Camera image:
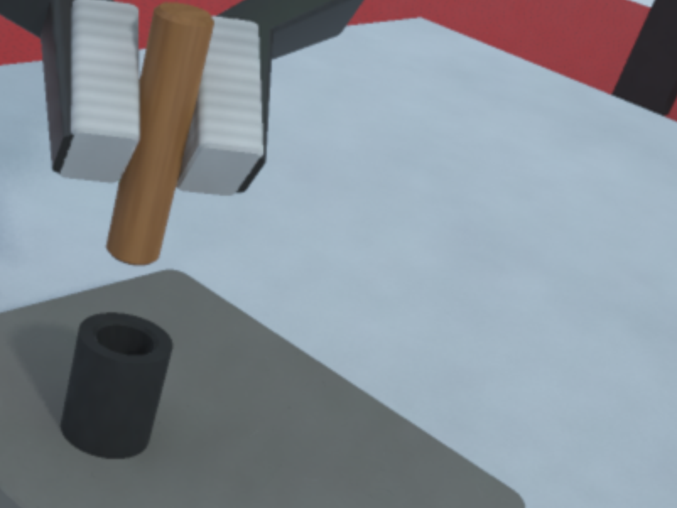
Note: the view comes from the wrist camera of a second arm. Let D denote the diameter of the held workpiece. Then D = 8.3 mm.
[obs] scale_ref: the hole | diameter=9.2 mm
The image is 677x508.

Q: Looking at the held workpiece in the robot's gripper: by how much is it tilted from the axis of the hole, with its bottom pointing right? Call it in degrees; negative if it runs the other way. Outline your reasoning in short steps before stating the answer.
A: Bottom at [131, 254]
30 mm back along its center line: [175, 56]
If it were straight, that would be at [174, 56]
The difference has a component of 0.9 px right
At about 7.35 px/mm, that's 0.9 / 7.35 = 0.1 mm
Its upper end leans asin(0.1 / 30) = 0° that way
Final answer: 0
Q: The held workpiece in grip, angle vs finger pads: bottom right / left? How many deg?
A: 0 deg
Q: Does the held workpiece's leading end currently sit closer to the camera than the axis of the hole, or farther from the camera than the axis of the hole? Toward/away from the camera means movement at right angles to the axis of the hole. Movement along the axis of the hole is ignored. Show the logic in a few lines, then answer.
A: Bottom at [131, 254], hole at [125, 337]
Gap along the axis ≈ 11.7 mm
Pushed straight in, it lands at [117, 321]
Its miss has a component of 14.0 px farther from the camera
Scale that way ≈ 3.16 px/mm
Offset = 14.0 / 3.16 = 4.4 mm
Final answer: Farther
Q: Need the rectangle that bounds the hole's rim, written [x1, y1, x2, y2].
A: [96, 321, 154, 353]
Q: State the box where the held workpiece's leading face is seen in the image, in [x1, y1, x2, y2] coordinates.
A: [109, 243, 154, 265]
